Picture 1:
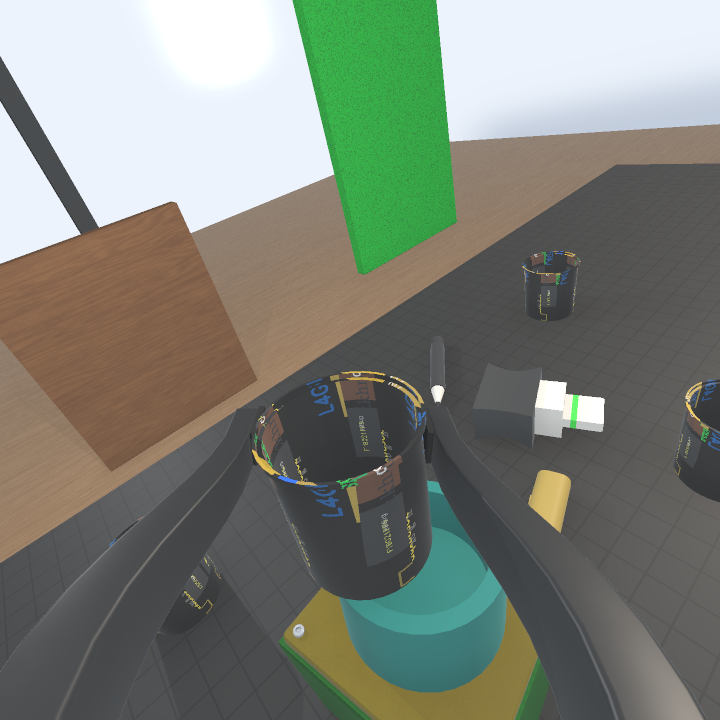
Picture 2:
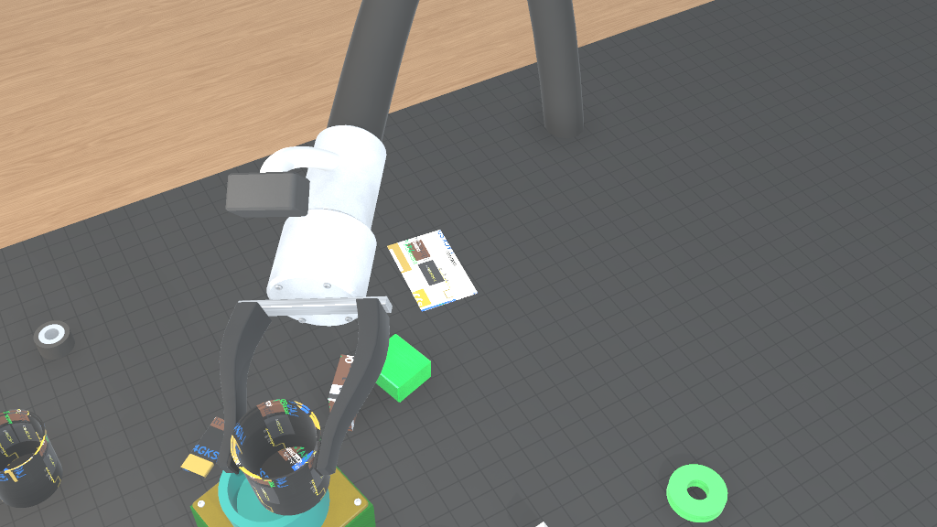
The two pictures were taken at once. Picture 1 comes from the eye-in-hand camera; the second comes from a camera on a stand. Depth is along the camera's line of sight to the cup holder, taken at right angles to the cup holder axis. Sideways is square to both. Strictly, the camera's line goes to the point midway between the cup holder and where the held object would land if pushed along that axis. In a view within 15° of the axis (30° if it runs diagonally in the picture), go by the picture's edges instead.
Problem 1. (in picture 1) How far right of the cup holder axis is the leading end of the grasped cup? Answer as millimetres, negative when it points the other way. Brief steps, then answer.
Leading end at (367, 535), cup holder at (416, 543)
Gap along the axis ≈ 7.4 mm
Pushed straight in, it lands at (369, 549)
Its miss has a component of 47.1 px left
Scale that way ≈ 2.63 px/mm
Offset = 47.1 / 2.63 = 17.9 mm
Answer: -17.9
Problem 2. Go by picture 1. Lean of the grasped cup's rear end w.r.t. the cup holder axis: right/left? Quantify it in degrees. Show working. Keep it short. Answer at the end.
Leading end at (367, 535)
50 mm back along its center line: (341, 432)
If it were straight, that would be at (347, 429)
The difference has a component of 5.9 px left
At about 3.16 px/mm, that's 5.9 / 3.16 = 1.9 mm
Its rear end leans asin(1.9 / 50) = 2° that way, so its leading end points right
Answer: left, 2°
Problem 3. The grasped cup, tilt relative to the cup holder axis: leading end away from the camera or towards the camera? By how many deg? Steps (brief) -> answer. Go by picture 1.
Leading end at (367, 535)
50 mm back along its center line: (341, 432)
If it were straight, that would be at (347, 429)
The difference has a component of 2.6 px towards the camera
At about 1.94 px/mm, that's 2.6 / 1.94 = 1.3 mm
Its rear end leans asin(1.3 / 50) = 1° that way, so its leading end points away from the camera
Answer: away, 1°
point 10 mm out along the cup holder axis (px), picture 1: (414, 525)
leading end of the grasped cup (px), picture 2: (292, 480)
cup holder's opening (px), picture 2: (268, 482)
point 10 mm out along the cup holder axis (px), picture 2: (264, 476)
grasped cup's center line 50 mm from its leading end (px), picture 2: (277, 443)
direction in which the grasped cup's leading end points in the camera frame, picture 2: [0.05, 0.61, 0.79]
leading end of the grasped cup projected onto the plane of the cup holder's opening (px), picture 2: (295, 485)
